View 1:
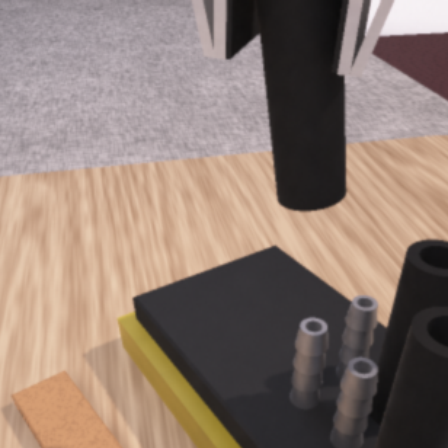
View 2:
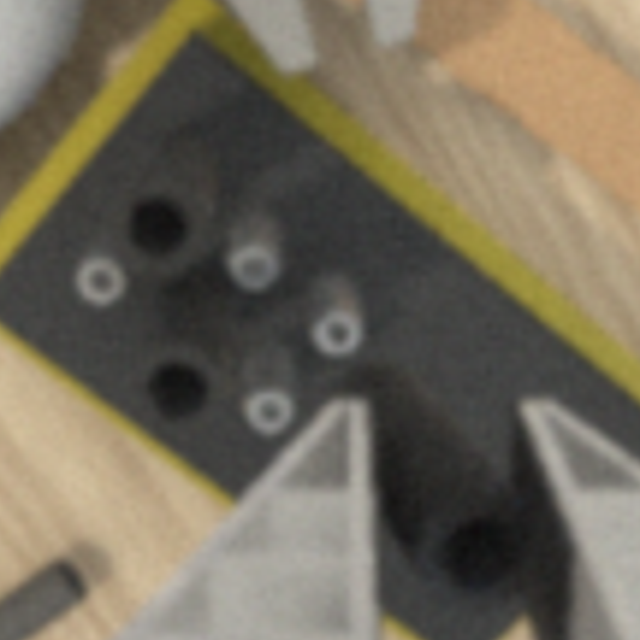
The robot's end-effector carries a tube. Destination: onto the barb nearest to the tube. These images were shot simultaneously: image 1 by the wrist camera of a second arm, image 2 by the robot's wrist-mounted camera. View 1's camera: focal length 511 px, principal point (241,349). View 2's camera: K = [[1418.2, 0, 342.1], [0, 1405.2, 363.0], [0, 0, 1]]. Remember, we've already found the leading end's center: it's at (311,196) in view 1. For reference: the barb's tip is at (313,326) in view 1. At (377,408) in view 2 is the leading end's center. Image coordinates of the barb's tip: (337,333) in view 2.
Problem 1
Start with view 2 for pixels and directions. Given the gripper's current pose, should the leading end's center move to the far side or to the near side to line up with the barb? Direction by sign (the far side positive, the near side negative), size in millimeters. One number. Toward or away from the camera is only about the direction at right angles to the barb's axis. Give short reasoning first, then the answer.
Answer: View 2: leading end at (377,408), barb at (337,333)
View 1: leading end at (311,196), barb at (313,326)
Let g be the gap along the axis, d the offset away from view 2's camera, and s the offset to the right in view 2
s ≈ 3.3 mm
In view 2 it looks 10.3 mm out along the axis: 0.27 g + 0.96 d - 0.03 s = 10.3
In view 1 it looks 24.5 mm out along the axis: 0.77 g + 0.64 d - 0.06 s = 24.5
Solving: g = 30.1 mm, d = 2.4 mm
Answer: -2.4

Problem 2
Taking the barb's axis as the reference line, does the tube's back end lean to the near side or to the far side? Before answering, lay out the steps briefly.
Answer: Leading end at (377,408)
30 mm back along its center line: (438,495)
If it were straight, that would be at (396,495)
The difference has a component of 9.7 px to the far side
At about 8.5 px/mm, that's 9.7 / 8.5 = 1.1 mm
Its back end leans asin(1.1 / 30) = 2° that way, so its leading end points to the near side
Answer: far side

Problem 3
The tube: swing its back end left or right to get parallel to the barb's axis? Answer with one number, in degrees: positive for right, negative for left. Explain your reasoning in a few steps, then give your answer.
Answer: Leading end at (377,408)
30 mm back along its center line: (438,495)
If it were straight, that would be at (396,495)
The difference has a component of 41.3 px right
At about 9.24 px/mm, that's 41.3 / 9.24 = 4.5 mm
Its back end leans asin(4.5 / 30) = 9° that way, so its leading end points left
Answer: -9

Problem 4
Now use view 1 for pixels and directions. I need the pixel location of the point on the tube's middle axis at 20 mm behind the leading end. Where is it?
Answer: (304,82)

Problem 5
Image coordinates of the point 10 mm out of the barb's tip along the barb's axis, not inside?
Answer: (318,290)

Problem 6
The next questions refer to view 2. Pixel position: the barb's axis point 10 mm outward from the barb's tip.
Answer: (340,352)

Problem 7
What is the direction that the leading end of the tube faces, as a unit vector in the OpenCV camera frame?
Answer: [-0.20, -0.29, 0.94]

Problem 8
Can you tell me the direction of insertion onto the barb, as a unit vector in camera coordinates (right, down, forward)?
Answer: [-0.05, -0.28, 0.96]

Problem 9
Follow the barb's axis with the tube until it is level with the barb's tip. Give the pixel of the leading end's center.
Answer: (362,345)

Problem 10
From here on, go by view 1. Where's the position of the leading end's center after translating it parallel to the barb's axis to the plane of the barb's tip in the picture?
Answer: (299,318)

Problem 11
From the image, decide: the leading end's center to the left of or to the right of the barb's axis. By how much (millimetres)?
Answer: 3.5 mm left

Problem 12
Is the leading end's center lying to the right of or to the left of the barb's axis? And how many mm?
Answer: 3.5 mm left

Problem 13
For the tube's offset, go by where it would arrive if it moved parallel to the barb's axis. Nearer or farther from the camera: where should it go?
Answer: nearer

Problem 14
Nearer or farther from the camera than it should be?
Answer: farther
